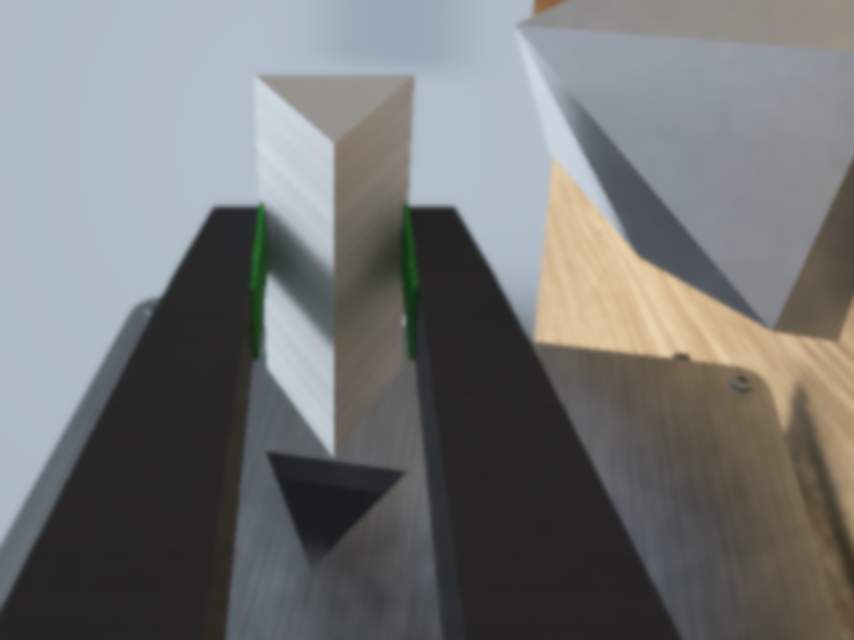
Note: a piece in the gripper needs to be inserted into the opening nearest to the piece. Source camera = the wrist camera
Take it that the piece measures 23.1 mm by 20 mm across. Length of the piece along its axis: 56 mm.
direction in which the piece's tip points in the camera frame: [0.00, 0.87, 0.50]
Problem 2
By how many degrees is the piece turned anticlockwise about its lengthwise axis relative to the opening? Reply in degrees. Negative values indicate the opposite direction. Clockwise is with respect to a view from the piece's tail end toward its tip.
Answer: 10
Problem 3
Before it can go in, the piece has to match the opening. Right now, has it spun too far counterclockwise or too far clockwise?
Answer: counterclockwise
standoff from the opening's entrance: 0.019 m
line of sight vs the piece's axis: 46 degrees
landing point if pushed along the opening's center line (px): [333, 474]
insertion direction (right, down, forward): [0.00, 0.87, 0.50]
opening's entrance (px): [328, 494]
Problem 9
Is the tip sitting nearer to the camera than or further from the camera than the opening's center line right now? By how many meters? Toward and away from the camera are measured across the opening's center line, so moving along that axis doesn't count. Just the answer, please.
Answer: further, 0.004 m
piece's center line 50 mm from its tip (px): [334, 135]
